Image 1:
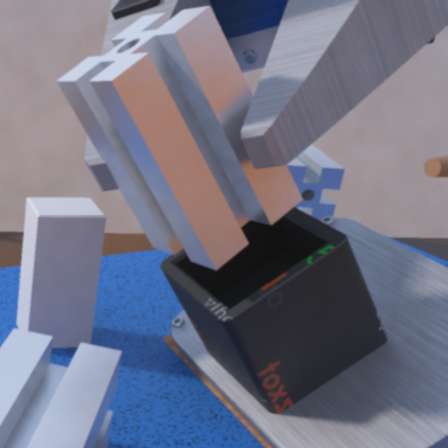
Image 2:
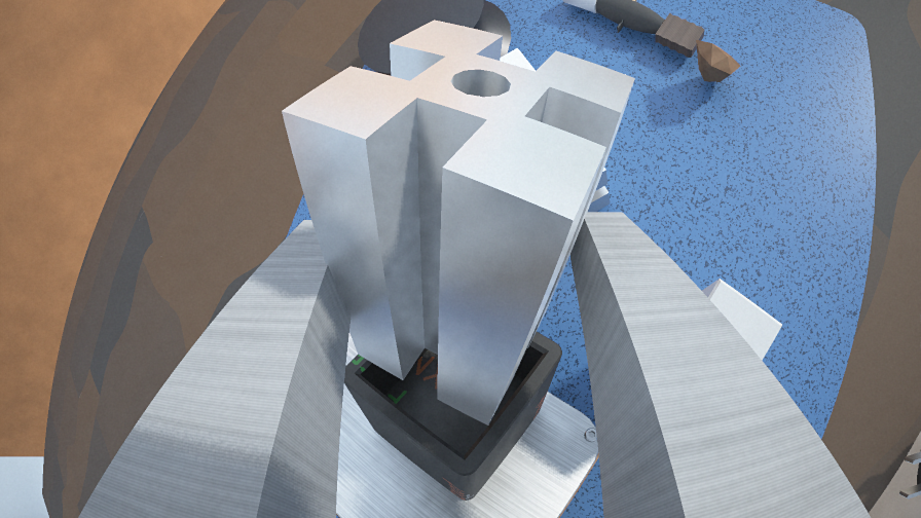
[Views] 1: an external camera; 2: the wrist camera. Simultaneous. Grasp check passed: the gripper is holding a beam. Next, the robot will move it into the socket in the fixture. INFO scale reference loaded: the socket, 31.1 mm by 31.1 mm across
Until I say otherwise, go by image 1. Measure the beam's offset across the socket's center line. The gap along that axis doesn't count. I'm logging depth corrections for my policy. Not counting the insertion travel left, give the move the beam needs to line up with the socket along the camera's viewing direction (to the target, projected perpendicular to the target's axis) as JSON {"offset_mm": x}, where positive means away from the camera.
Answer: {"offset_mm": 1}

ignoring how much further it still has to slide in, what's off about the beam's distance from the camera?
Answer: it's too close

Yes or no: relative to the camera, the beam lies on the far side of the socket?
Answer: No

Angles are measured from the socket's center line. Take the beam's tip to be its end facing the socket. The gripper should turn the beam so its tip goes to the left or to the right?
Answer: So the tip goes to the left.

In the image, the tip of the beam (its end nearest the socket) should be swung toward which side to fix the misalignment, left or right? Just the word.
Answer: left

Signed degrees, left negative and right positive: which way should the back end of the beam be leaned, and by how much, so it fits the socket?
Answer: +2°

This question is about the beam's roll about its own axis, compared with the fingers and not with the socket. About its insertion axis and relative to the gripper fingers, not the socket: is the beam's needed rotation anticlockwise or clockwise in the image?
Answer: anticlockwise

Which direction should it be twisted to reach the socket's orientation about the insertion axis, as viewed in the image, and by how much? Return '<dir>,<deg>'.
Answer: clockwise,10

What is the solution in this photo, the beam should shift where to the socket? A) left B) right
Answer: B

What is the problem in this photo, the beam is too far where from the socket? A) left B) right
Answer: A

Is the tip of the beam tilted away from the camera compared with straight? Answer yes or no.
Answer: no

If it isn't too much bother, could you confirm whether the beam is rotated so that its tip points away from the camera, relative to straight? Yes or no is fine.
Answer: No

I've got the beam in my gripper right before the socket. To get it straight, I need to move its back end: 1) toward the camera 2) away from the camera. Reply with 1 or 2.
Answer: 1
